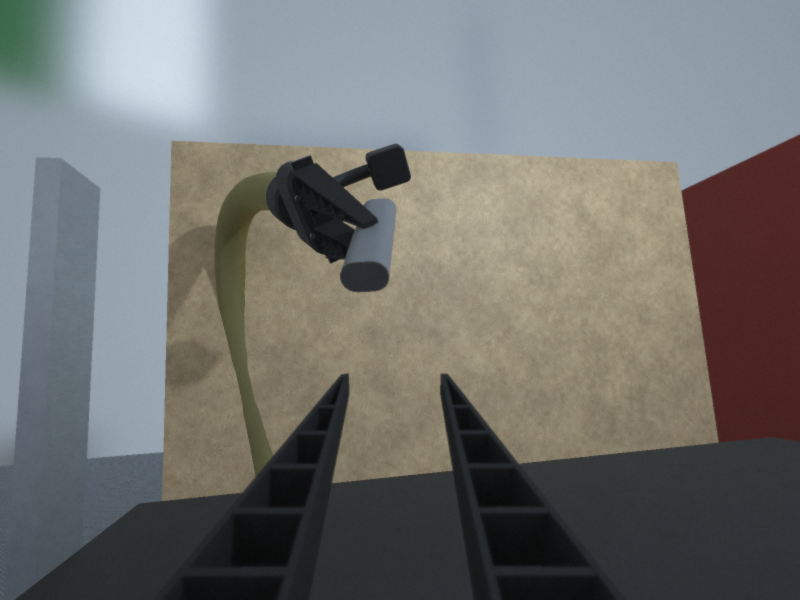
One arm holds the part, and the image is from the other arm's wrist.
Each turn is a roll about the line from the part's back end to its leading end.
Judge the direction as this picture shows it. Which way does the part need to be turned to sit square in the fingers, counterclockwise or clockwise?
counterclockwise
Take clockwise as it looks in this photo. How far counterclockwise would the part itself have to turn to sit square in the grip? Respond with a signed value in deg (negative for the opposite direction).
+12
